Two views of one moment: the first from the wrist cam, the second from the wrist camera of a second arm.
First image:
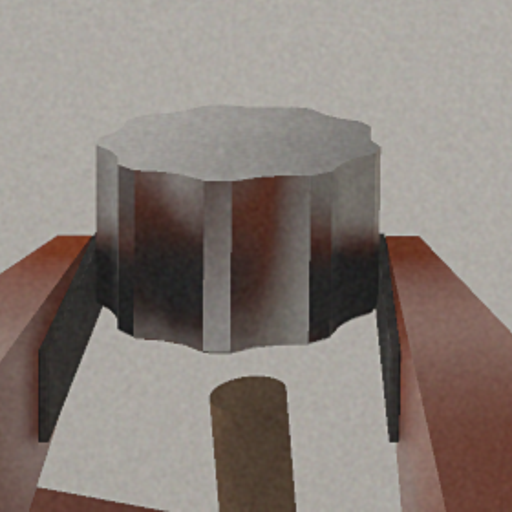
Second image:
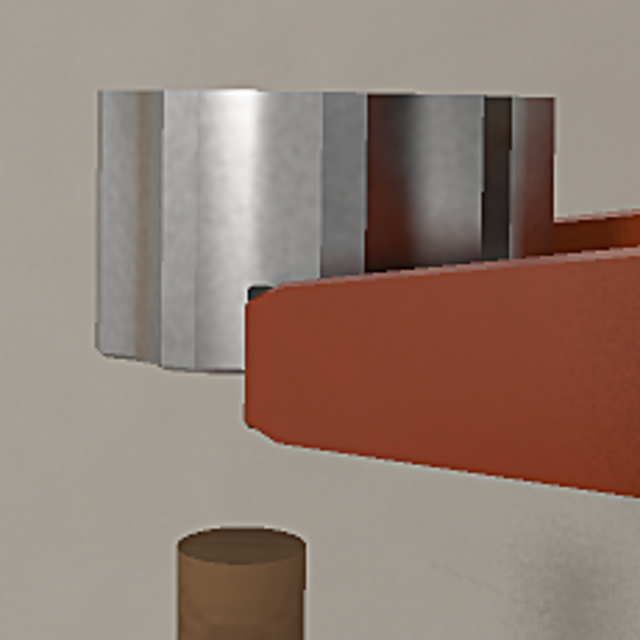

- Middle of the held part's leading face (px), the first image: (238, 295)
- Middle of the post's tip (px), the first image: (247, 393)
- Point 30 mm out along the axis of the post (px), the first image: (224, 109)
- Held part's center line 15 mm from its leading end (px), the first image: (240, 147)
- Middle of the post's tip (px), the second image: (241, 545)
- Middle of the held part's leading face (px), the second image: (324, 351)
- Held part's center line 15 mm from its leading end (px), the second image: (327, 108)
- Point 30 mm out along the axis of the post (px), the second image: (246, 64)
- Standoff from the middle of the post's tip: 12 mm
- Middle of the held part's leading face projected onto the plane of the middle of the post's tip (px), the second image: (321, 544)
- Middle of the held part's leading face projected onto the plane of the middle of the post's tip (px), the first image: (248, 415)
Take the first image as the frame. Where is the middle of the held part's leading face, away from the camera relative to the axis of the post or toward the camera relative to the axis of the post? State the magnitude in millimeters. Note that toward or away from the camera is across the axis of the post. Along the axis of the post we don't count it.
Toward, 5 mm
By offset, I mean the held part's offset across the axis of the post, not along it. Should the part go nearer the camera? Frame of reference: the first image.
No
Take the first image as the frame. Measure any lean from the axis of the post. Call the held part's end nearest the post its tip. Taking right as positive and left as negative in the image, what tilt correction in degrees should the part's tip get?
5°
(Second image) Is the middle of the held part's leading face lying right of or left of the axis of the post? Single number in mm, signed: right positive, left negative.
5
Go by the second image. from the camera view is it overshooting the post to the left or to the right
to the right
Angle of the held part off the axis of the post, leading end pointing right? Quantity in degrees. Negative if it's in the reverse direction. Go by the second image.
0
